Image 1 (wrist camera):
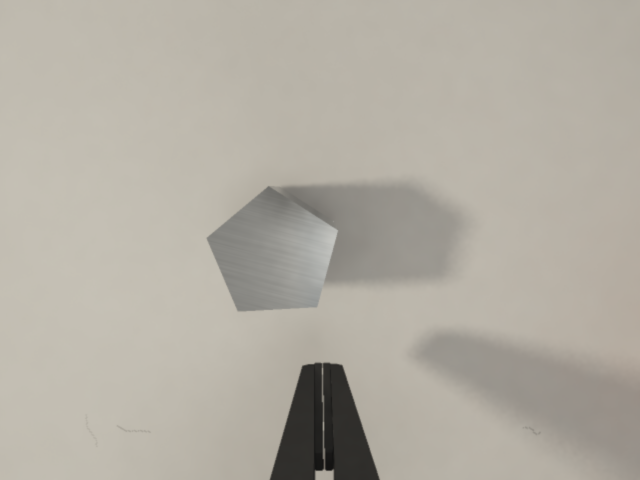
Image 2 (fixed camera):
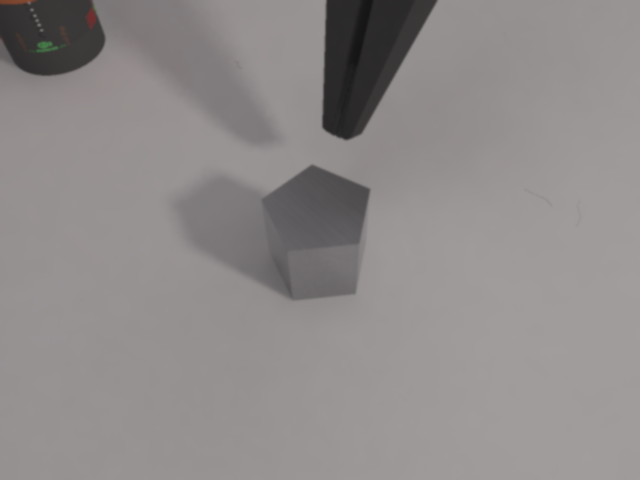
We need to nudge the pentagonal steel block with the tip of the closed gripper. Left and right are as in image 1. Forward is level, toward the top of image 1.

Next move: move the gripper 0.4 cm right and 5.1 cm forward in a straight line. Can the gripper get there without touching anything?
No
